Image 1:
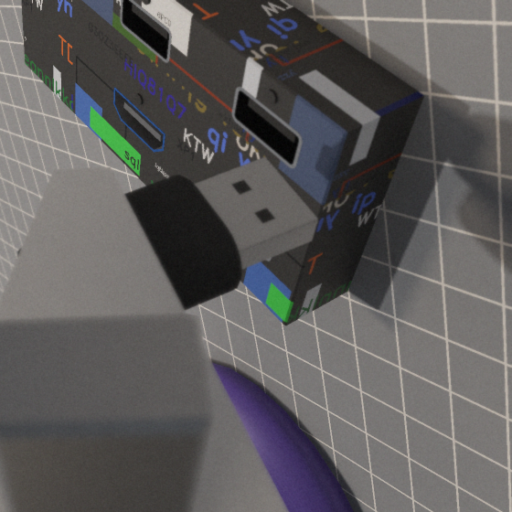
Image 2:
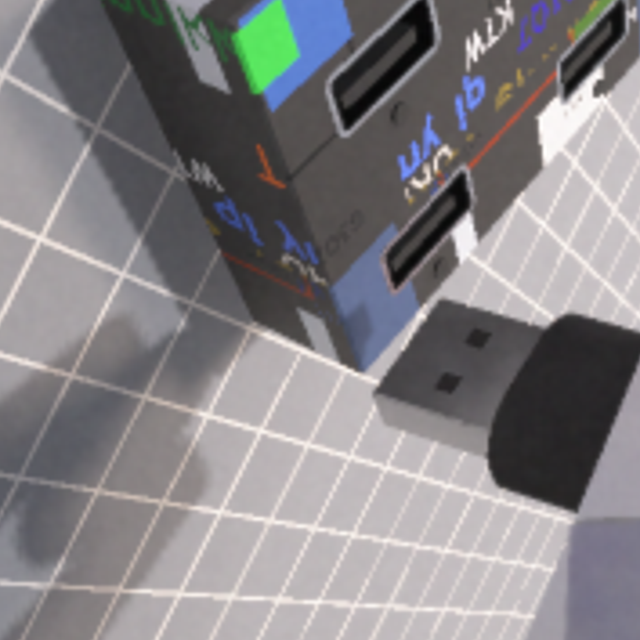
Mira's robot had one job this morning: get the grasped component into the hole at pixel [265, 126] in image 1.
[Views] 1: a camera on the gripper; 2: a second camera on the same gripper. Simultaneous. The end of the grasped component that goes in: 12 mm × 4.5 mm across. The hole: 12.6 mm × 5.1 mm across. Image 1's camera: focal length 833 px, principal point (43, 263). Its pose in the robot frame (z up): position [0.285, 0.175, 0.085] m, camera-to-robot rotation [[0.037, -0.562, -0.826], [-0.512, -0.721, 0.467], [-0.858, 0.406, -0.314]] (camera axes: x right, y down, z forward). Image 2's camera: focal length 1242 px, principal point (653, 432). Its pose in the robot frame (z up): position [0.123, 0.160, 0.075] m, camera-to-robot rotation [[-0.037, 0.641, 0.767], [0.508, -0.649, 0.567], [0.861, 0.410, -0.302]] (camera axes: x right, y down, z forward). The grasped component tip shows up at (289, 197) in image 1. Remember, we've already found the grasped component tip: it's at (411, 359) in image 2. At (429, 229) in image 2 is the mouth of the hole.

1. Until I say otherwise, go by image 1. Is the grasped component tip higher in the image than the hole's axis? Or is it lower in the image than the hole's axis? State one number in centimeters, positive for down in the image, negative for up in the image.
0.99
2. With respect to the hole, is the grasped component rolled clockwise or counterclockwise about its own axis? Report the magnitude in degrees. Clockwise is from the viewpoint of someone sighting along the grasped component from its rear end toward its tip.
Clockwise, 2°
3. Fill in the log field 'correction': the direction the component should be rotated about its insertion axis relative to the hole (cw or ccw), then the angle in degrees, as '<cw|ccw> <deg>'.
ccw 2
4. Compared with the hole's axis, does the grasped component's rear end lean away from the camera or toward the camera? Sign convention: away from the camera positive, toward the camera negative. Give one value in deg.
7
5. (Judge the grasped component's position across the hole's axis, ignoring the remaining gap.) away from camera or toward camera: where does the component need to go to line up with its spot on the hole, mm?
away from camera, 8.2 mm
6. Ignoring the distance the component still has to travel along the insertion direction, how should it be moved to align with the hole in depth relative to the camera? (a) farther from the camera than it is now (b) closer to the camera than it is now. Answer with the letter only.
a
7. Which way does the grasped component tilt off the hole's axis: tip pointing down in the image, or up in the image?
Down
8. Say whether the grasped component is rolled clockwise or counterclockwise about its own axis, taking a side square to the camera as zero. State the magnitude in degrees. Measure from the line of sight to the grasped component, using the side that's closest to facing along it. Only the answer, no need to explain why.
Counterclockwise, 34°
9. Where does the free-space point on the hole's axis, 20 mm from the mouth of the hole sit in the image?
(149, 180)
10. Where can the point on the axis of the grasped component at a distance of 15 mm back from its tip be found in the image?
(186, 238)
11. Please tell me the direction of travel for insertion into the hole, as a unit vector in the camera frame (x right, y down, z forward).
[0.86, -0.41, 0.31]
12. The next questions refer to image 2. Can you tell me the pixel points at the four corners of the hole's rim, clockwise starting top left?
(463, 166), (472, 205), (394, 292), (382, 255)
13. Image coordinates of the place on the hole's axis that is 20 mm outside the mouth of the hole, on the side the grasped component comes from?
(610, 310)
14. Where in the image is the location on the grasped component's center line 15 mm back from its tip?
(564, 407)
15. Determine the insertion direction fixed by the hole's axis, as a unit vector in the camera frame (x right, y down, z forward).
[-0.86, -0.41, 0.30]
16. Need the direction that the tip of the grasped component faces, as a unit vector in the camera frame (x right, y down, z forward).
[-0.92, -0.28, 0.28]
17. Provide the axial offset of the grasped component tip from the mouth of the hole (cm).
0.73 cm
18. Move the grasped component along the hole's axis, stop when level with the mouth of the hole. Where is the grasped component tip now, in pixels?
(346, 327)
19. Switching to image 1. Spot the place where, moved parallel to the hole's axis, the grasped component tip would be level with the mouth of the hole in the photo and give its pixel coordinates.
(331, 176)
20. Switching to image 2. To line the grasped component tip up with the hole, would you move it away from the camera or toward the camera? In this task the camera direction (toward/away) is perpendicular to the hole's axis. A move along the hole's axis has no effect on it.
Away
